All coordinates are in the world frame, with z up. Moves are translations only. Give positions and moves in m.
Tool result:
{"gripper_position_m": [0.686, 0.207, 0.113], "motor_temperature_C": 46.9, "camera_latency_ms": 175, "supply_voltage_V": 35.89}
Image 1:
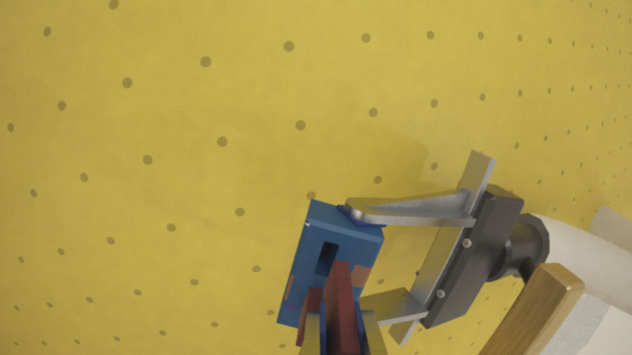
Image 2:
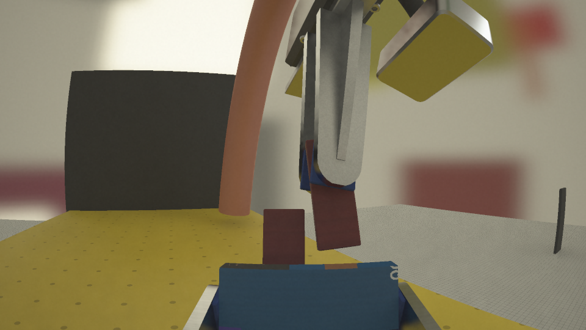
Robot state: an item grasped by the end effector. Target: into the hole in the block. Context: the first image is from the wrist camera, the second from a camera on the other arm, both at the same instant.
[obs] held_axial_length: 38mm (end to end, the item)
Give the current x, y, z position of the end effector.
[0.686, 0.207, 0.113]
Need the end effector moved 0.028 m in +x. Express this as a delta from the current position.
[0.028, 0.000, 0.000]
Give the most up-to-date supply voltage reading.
35.89 V
